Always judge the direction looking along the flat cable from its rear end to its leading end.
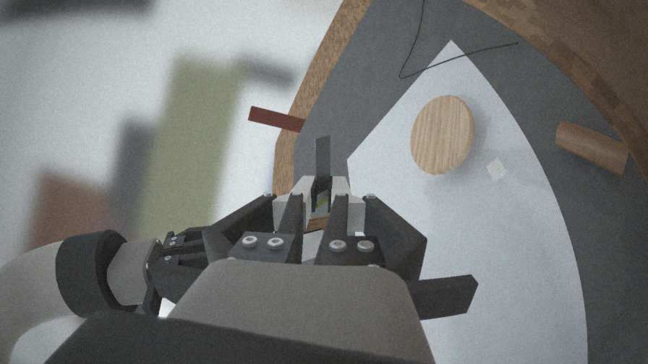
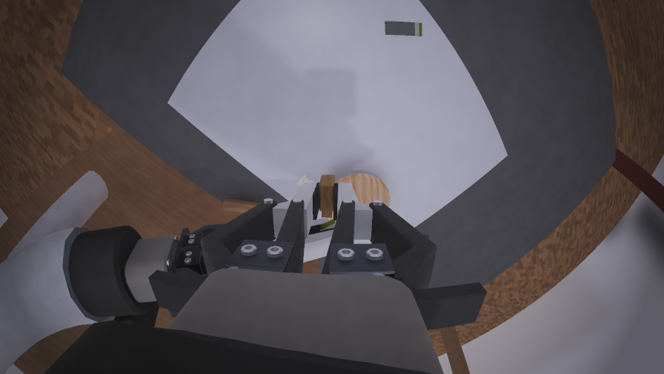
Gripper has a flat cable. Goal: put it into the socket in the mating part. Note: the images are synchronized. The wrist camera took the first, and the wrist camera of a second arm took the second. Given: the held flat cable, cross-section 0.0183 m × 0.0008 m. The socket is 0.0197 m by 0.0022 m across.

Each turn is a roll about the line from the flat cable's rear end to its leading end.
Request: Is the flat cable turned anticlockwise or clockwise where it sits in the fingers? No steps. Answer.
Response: clockwise

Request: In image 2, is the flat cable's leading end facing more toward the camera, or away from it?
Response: toward
